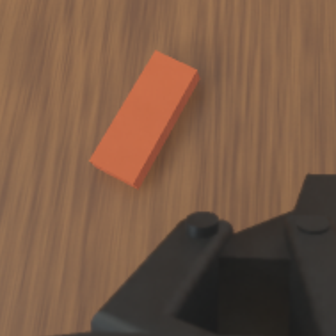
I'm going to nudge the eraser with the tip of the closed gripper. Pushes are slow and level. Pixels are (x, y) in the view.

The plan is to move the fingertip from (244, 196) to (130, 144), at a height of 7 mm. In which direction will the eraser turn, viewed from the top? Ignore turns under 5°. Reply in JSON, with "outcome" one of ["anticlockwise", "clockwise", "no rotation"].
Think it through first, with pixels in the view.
In the view, it goes mostly left.
The center of mass is at (147, 117).
The push's line passes below the center of mass.
Pushing left, below the center of mass, turns it clockwise.
Answer: {"outcome": "clockwise"}
